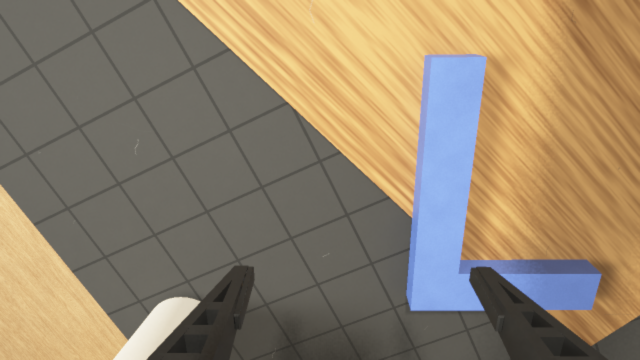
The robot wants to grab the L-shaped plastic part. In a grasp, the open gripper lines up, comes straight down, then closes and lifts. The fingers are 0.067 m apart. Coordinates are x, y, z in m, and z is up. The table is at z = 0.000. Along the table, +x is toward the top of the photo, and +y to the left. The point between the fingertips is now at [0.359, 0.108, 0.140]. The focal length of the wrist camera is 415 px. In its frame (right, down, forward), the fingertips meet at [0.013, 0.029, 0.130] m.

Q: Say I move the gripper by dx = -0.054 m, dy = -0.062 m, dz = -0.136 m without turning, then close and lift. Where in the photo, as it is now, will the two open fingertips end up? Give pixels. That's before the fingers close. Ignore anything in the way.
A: [386, 223] and [488, 224]

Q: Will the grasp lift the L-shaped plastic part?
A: Yes

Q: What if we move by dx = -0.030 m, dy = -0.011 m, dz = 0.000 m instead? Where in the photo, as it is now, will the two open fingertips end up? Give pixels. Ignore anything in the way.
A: [293, 347] and [491, 348]

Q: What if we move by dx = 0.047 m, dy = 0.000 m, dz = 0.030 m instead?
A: [216, 166] and [548, 166]

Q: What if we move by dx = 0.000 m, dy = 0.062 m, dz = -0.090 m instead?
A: [162, 170] and [291, 171]

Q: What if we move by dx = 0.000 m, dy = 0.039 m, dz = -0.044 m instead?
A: [177, 209] and [339, 210]

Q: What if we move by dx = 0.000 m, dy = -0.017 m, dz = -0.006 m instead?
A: [310, 263] and [517, 264]

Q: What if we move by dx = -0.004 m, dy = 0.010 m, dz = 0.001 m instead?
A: [223, 284] and [436, 285]

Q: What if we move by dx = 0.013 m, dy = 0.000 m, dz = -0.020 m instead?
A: [261, 208] and [455, 209]

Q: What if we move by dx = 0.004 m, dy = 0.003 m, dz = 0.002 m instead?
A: [244, 265] and [464, 266]
